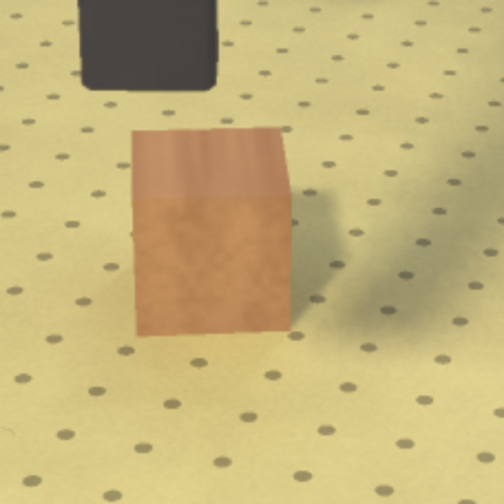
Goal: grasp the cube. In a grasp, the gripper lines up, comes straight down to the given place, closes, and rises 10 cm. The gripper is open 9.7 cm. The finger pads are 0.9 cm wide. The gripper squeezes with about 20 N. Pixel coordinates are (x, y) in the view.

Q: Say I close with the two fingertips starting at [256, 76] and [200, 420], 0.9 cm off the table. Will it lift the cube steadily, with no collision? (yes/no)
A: yes
